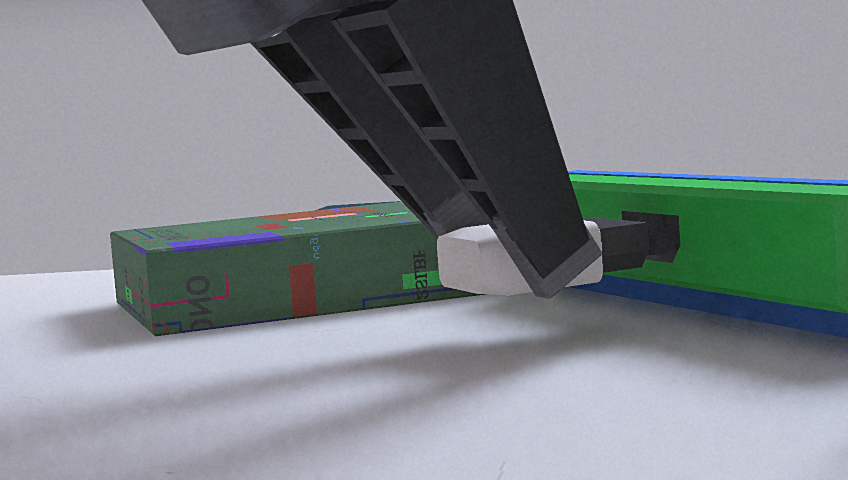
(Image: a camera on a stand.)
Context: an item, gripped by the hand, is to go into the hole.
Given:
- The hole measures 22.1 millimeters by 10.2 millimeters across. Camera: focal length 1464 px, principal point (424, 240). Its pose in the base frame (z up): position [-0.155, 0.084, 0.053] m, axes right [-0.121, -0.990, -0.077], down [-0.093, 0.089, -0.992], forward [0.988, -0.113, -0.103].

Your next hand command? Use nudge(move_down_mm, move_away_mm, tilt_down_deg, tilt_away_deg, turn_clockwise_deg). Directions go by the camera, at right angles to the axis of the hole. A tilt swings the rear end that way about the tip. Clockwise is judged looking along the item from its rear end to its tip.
nudge(-0.3, 0.0, 0, 0, 0)
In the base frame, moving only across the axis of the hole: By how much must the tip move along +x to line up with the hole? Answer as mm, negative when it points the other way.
0.0
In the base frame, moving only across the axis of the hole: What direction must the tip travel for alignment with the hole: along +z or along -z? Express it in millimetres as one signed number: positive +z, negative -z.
0.3
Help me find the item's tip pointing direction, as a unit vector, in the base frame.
[0.30, -0.95, 0.00]
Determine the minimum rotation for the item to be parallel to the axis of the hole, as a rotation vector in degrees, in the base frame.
[0, 0, 0]
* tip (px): (622, 242)
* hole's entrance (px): (650, 236)
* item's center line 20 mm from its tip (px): (539, 253)
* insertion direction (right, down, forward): [0.91, -0.11, 0.40]
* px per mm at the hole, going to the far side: 2.5
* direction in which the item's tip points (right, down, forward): [0.91, -0.12, 0.40]
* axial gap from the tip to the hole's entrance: 7.2 mm
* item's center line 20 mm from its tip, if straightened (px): (539, 253)
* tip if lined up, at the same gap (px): (621, 240)
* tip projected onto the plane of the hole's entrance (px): (650, 238)
